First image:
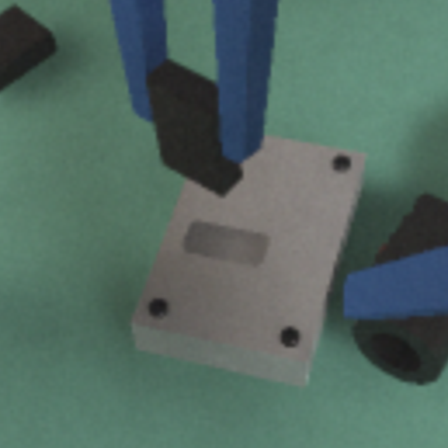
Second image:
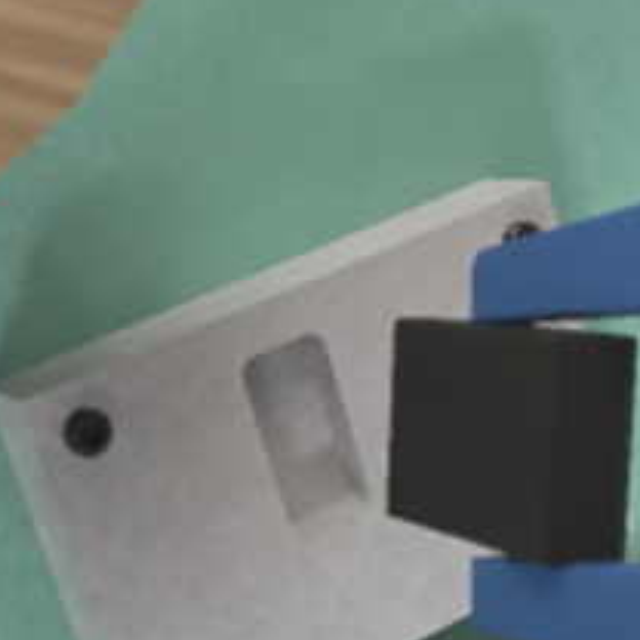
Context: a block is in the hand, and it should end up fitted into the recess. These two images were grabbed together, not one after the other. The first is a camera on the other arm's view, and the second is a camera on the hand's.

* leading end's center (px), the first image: (201, 169)
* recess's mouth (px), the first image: (225, 243)
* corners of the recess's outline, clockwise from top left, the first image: (191, 219), (271, 235), (261, 268), (179, 251)
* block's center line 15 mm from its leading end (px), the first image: (195, 124)
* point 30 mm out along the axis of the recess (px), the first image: (220, 163)
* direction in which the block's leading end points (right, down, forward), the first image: [0.09, 0.49, 0.87]
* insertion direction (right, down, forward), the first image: [0.05, 0.48, 0.88]
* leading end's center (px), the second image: (425, 417)
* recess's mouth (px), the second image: (307, 436)
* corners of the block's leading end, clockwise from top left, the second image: (393, 317), (466, 318), (457, 514), (385, 517)
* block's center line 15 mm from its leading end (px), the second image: (514, 435)
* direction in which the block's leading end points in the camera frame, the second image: [-0.42, -0.12, 0.90]
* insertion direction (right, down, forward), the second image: [-0.43, -0.16, 0.89]
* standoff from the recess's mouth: 24 mm
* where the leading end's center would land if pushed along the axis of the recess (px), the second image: (308, 384)
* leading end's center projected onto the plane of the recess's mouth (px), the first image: (207, 233)

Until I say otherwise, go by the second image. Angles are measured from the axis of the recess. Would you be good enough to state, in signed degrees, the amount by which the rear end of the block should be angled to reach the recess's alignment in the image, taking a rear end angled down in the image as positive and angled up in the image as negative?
+2.0°

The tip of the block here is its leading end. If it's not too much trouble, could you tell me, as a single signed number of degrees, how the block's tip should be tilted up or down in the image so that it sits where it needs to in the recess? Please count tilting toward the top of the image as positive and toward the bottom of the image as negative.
+2.0°

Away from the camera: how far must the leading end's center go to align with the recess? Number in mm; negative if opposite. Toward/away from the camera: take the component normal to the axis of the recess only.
2

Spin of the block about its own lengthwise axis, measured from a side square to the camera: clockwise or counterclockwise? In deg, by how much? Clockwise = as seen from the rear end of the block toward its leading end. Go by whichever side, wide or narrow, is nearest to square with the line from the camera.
10.8 deg counterclockwise

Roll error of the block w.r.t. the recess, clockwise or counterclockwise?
clockwise

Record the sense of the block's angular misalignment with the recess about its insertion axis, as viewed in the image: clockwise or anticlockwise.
clockwise

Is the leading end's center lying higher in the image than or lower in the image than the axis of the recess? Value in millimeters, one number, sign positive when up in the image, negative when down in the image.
5

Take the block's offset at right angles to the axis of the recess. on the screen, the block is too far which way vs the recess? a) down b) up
b

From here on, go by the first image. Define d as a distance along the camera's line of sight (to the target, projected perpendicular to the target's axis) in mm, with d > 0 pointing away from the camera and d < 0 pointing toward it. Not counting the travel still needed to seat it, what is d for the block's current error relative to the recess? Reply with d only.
4

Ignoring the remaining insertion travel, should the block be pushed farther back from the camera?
No.
